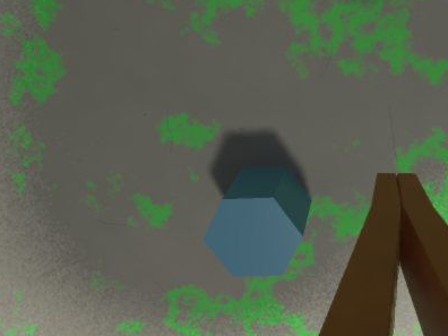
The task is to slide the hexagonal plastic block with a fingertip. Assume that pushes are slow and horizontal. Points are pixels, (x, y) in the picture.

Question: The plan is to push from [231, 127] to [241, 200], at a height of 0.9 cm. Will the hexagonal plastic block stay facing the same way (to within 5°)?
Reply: No.
